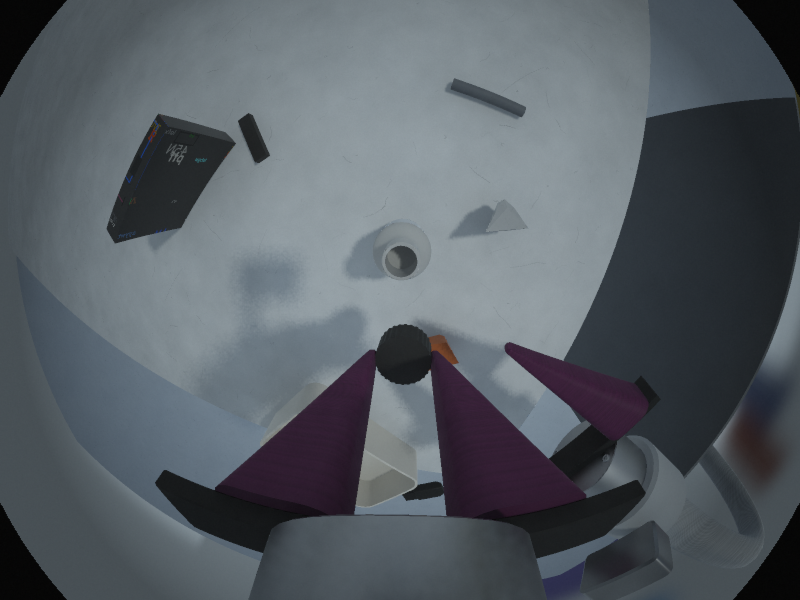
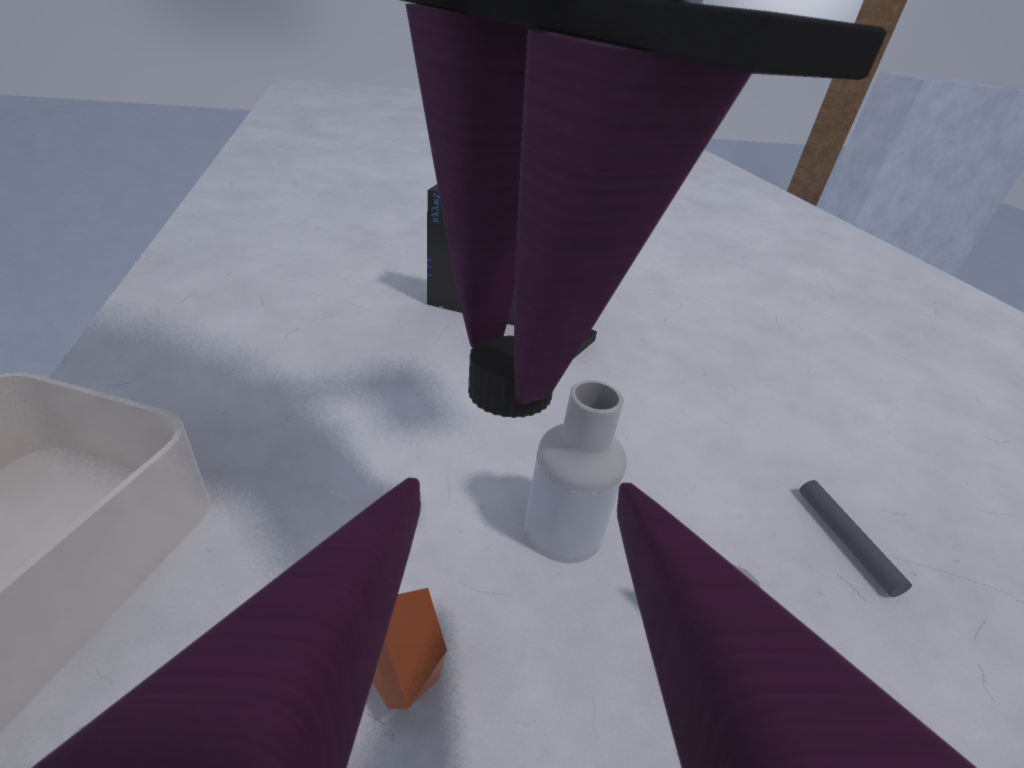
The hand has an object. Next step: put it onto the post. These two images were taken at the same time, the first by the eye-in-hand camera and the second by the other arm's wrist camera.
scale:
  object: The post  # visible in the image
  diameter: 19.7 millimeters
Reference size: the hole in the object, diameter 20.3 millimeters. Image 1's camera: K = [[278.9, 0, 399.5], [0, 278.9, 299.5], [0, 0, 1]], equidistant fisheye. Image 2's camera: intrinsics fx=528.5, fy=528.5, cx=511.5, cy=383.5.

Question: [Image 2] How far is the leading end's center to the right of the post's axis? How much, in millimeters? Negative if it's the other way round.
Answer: -28.7

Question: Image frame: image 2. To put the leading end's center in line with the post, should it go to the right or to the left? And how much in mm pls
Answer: 28.7 mm right

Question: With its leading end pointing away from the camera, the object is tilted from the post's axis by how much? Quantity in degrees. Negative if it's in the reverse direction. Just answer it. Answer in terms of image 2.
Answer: -4

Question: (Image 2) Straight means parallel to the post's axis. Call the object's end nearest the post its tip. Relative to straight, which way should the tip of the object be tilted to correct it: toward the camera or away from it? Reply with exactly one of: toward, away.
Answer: away

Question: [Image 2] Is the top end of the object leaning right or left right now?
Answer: Left

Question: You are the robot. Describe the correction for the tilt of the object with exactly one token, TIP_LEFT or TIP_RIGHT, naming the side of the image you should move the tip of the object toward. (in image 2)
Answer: TIP_LEFT

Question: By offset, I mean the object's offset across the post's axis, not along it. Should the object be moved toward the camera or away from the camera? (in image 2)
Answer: away from the camera
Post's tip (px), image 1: [401, 261]
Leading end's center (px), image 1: [405, 347]
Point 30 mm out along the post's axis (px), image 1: [400, 276]
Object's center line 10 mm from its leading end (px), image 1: [403, 358]
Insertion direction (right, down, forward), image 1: [0.02, -0.33, 0.94]
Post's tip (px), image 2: [597, 395]
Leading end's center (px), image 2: [510, 393]
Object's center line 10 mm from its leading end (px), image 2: [512, 365]
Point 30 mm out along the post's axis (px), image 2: [614, 324]
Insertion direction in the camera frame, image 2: [-0.10, 0.80, 0.59]
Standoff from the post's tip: 15.1 mm
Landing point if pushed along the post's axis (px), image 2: [505, 429]
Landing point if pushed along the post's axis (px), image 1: [405, 334]

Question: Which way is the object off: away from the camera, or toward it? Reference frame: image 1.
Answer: away
